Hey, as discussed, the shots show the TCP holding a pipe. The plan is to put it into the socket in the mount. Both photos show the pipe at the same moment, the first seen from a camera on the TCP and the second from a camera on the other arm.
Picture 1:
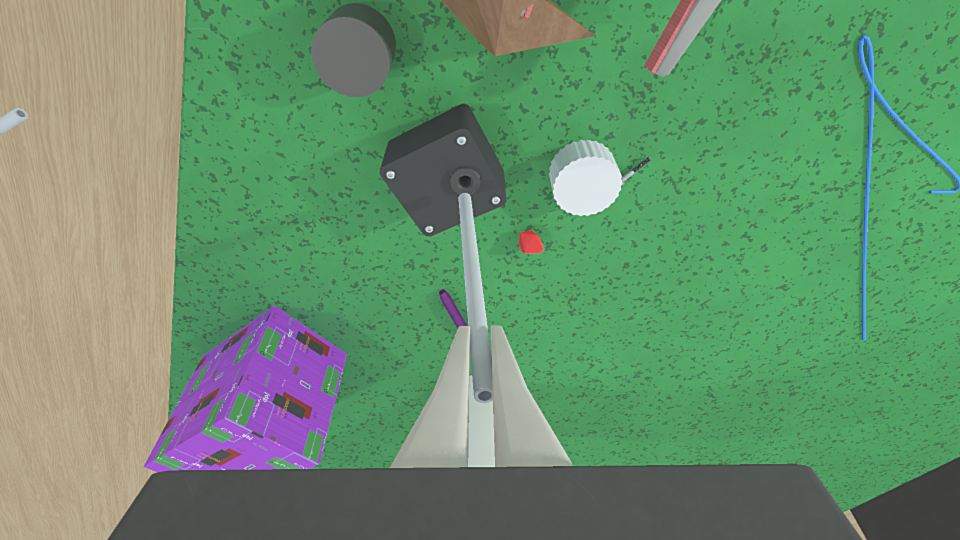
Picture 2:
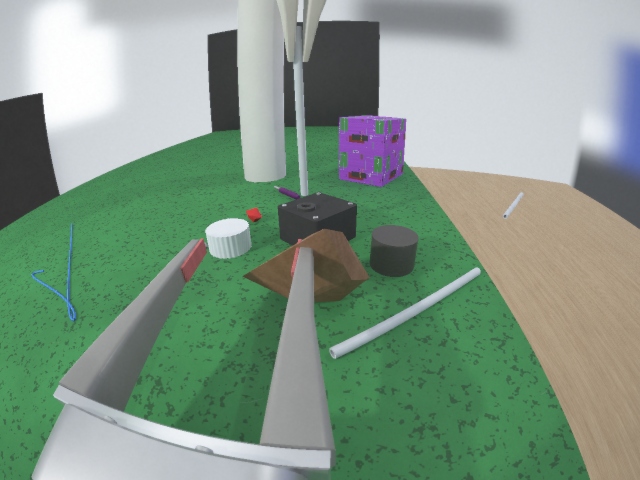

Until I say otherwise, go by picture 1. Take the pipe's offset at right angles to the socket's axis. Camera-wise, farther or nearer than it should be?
Farther
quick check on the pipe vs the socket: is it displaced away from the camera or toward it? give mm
away from the camera, 4.6 mm
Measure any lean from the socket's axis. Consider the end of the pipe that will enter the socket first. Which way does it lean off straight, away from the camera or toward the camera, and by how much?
Away from the camera, 8.1°
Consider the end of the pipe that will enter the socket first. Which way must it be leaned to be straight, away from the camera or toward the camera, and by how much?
Toward the camera, 8.1°
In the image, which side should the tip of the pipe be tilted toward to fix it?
Right
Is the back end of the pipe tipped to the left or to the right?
right
